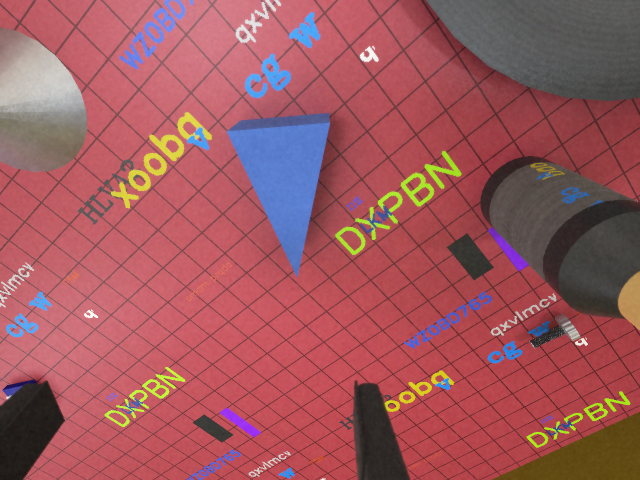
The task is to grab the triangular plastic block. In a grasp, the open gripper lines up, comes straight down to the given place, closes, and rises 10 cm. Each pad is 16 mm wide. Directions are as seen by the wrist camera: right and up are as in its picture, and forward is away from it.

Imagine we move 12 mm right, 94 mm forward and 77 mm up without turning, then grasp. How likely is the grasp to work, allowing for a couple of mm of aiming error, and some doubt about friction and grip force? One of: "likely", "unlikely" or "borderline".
borderline

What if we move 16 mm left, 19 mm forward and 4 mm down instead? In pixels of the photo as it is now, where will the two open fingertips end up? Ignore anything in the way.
[49, 388] and [301, 388]

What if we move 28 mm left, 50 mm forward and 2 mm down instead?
[72, 354] and [276, 354]

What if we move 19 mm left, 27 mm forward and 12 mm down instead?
[55, 402] and [292, 402]

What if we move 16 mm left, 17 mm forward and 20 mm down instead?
[44, 439] and [300, 439]

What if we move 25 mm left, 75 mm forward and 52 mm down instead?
[111, 442] and [288, 442]

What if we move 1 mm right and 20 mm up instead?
[61, 332] and [358, 331]

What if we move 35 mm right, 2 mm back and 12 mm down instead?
[175, 447] and [477, 447]
